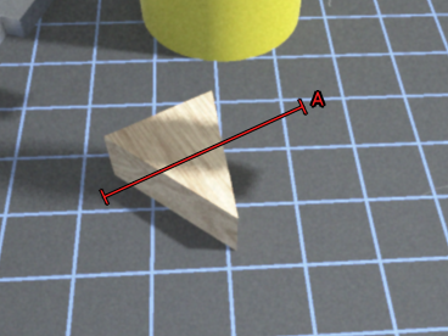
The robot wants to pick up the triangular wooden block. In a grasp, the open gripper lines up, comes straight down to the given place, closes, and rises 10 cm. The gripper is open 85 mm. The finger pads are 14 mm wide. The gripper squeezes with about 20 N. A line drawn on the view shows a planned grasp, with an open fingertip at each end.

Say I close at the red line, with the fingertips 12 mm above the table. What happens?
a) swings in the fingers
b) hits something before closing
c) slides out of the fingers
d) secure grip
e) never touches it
d
